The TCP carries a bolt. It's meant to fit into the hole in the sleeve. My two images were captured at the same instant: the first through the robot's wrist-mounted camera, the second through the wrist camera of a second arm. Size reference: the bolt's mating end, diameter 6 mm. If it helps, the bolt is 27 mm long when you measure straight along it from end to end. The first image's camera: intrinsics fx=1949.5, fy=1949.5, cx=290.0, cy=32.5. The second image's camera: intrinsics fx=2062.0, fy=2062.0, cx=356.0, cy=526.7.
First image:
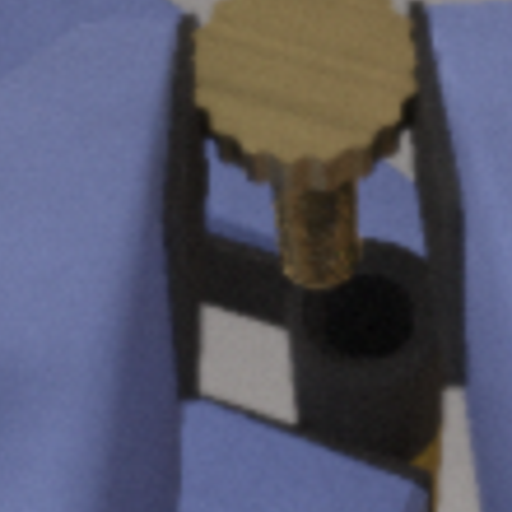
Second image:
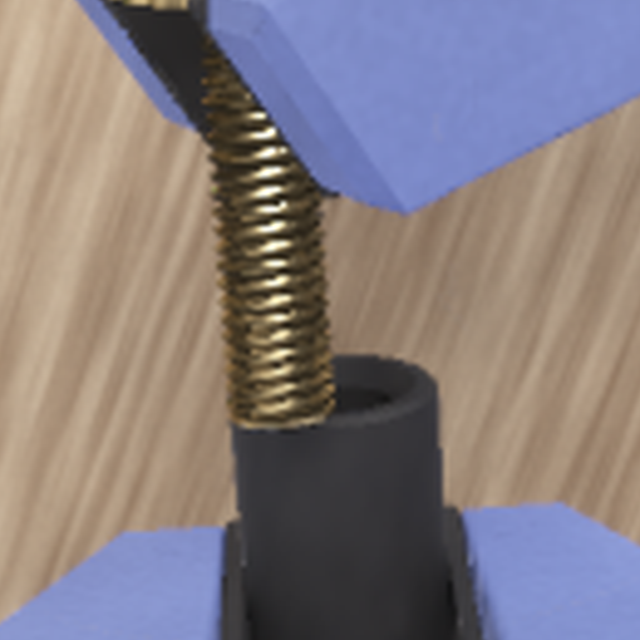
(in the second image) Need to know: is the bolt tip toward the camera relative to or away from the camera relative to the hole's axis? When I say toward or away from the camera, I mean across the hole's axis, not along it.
toward
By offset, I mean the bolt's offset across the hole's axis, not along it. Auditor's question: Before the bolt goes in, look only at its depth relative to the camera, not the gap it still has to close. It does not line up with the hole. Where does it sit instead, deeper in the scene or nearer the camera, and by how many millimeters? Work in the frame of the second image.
Nearer the camera, 4.7 mm
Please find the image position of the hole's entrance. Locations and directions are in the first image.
(367, 309)
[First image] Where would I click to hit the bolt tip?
(319, 254)
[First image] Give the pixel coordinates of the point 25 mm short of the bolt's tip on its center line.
(304, 74)
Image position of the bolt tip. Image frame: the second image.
(281, 413)
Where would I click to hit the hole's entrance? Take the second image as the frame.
(332, 385)
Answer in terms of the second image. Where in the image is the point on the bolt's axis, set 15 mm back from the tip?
(263, 138)
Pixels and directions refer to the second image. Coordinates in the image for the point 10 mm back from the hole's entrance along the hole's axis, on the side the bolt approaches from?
(320, 211)
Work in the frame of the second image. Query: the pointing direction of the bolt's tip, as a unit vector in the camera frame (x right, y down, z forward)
[0.05, 0.92, 0.39]
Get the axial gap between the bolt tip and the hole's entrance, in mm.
0.2 mm
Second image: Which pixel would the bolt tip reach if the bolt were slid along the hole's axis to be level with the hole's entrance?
(281, 417)
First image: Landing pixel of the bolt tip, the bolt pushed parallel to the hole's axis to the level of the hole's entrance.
(319, 255)
